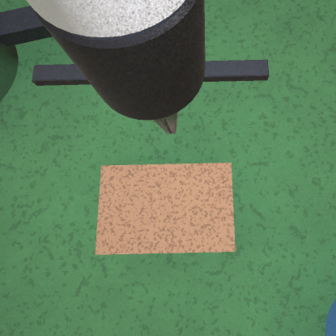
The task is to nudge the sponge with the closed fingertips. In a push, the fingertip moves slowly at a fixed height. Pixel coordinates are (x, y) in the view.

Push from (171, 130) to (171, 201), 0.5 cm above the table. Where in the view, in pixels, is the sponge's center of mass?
(168, 208)

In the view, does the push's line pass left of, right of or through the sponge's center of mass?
Through it

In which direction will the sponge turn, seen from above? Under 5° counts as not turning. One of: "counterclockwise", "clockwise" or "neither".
neither
